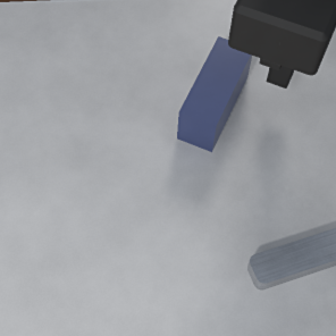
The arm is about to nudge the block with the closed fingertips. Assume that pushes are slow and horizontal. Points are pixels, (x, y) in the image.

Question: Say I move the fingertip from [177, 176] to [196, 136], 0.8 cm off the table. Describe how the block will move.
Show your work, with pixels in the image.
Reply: In the image, it goes mostly up.
The center of mass is at [215, 93]. Projected to the push's height, it's at [214, 101].
The push's line passes through the center of mass.
Pushing up, through the center of mass, slides it with almost no turn.
Answer: It slides along with almost no turn.
